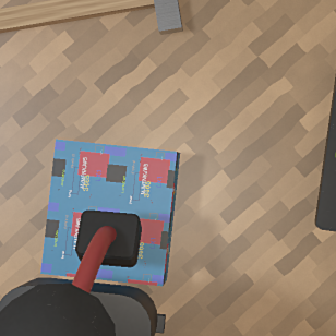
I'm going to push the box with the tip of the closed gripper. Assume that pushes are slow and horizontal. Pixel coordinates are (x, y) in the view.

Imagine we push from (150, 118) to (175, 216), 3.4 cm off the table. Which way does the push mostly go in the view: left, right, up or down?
down

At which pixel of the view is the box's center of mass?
(112, 211)

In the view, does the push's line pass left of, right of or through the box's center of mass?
Right of it

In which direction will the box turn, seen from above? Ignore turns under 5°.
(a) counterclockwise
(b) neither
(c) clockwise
c
